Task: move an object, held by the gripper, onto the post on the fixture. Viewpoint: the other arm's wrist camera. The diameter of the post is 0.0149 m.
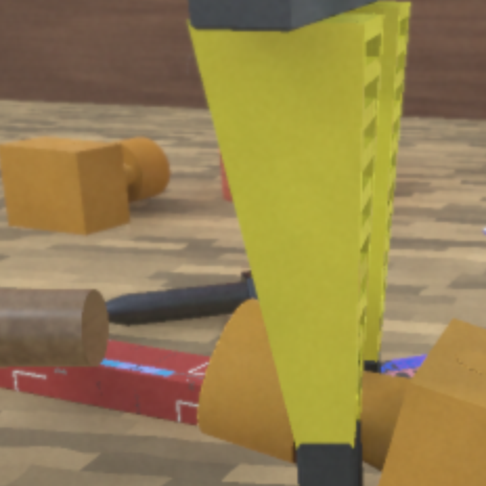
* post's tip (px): (95, 327)
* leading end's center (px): (228, 365)
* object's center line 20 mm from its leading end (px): (333, 401)
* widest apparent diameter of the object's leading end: 143 px
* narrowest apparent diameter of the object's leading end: 38 px
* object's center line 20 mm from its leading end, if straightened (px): (339, 365)
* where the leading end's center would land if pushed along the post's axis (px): (73, 366)

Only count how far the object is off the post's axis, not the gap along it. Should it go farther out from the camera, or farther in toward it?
Farther out from the camera, 12 mm.

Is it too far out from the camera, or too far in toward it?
Too far in toward the camera, 12 mm.

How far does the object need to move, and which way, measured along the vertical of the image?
7 mm toward the top

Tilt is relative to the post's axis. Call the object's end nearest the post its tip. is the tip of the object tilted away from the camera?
yes

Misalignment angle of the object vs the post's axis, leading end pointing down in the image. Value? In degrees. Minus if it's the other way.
-19

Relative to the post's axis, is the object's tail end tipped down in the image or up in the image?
down
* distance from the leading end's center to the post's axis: 14 mm
